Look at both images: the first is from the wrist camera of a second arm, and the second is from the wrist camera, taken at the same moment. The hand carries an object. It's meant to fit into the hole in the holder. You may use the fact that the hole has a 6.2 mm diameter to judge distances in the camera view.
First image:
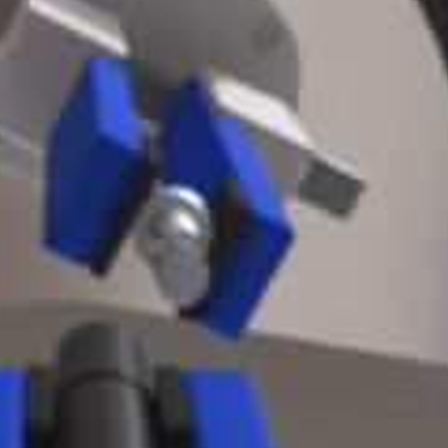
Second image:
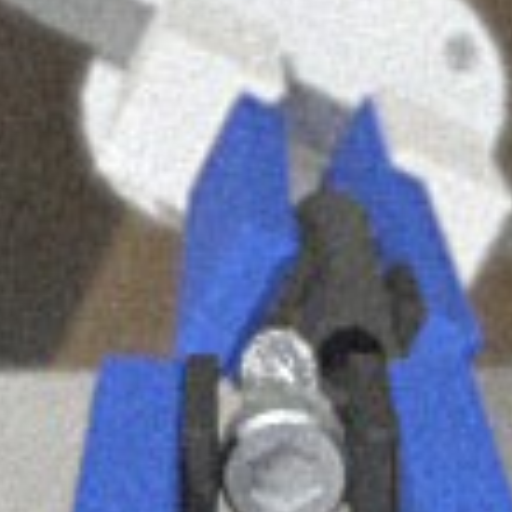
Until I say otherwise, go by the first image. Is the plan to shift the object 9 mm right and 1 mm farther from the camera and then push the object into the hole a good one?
Not yet. That move goes the wrong way. Shift the object 9 mm left and 1 mm farther from the camera. Then push it straight in.
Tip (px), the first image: (182, 278)
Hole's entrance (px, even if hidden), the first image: (99, 365)
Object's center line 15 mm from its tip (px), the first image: (173, 244)
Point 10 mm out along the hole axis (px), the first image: (97, 335)
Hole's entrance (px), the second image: (351, 358)
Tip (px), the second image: (278, 366)
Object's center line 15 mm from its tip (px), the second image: (282, 429)
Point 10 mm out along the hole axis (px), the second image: (357, 394)
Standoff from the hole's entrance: 22 mm
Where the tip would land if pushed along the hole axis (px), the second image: (273, 288)
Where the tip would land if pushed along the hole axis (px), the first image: (196, 339)
